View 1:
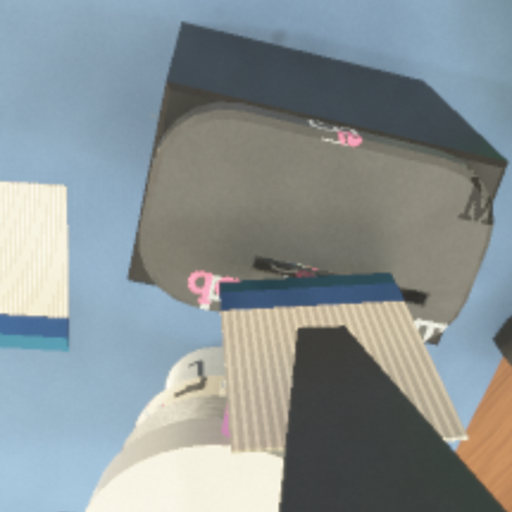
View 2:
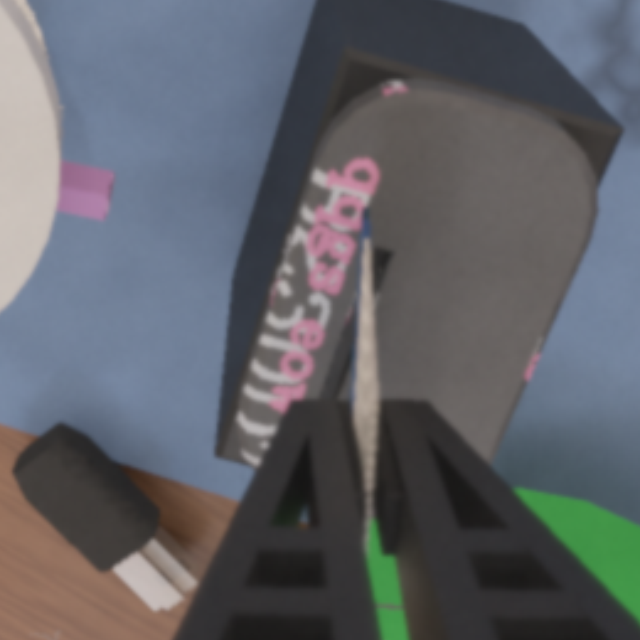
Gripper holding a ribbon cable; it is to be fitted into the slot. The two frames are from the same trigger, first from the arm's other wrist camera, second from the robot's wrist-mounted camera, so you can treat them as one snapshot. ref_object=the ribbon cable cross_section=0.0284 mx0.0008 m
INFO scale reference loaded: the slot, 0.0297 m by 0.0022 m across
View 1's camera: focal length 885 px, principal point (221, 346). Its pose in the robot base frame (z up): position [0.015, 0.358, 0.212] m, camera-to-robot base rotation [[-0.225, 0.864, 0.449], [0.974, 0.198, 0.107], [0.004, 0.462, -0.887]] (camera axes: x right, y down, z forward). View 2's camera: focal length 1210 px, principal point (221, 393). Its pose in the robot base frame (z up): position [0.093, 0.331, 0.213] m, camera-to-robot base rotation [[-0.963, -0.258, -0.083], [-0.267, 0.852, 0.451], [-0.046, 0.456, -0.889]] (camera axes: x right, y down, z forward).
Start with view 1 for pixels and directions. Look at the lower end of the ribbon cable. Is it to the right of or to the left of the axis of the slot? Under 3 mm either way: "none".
left
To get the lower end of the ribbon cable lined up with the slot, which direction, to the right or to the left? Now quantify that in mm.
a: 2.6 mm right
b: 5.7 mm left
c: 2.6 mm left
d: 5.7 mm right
d
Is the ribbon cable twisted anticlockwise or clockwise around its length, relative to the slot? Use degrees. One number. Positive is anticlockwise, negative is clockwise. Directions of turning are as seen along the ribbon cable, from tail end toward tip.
16
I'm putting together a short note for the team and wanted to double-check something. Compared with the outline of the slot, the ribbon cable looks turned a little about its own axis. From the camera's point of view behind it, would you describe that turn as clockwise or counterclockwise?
Counterclockwise
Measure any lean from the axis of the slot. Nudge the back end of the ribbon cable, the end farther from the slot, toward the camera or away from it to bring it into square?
Toward the camera
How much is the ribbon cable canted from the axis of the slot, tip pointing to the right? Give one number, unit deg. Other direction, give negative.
-1
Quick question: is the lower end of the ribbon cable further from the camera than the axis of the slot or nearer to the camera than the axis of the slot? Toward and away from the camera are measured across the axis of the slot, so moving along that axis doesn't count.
nearer
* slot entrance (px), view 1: (341, 281)
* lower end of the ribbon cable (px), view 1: (304, 279)
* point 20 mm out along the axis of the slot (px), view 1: (358, 336)
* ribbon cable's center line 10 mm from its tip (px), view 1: (312, 307)
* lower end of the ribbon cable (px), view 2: (358, 318)
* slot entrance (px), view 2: (344, 358)
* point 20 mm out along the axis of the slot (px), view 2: (352, 437)
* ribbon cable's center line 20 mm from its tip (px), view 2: (361, 398)
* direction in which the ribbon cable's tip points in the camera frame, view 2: [0.09, -0.48, 0.87]
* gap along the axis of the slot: 1.6 mm
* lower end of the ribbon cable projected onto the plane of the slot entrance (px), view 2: (358, 313)
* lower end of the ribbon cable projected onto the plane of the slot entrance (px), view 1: (304, 275)
